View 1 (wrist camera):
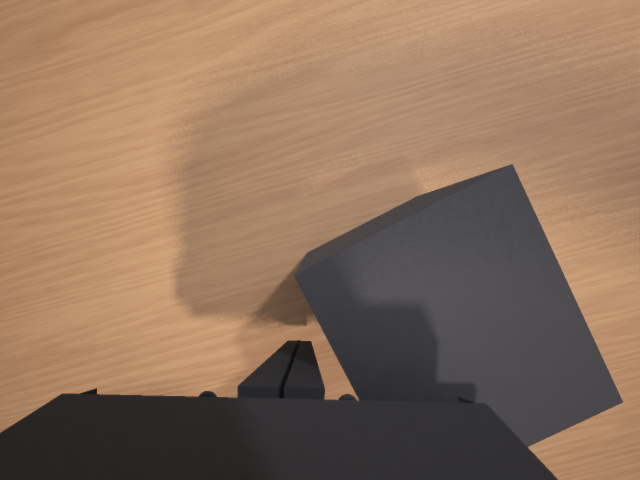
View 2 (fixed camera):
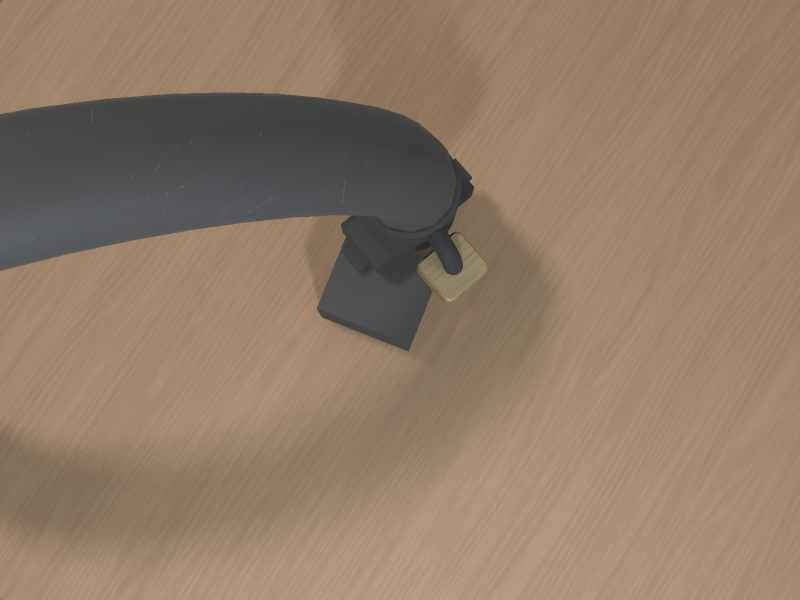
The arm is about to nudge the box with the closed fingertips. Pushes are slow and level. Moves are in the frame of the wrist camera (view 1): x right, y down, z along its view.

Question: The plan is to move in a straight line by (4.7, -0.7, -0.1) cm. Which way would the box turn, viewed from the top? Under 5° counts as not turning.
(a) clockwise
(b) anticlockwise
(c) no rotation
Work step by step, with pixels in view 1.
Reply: The push goes from (299, 344) to (393, 330).
In view 1, it goes mostly right.
The center of mass is at (415, 303). Projected to the push's height, it's at (402, 293).
The push's line passes below the center of mass.
Pushing right, below the center of mass, turns it counterclockwise.
Answer: b
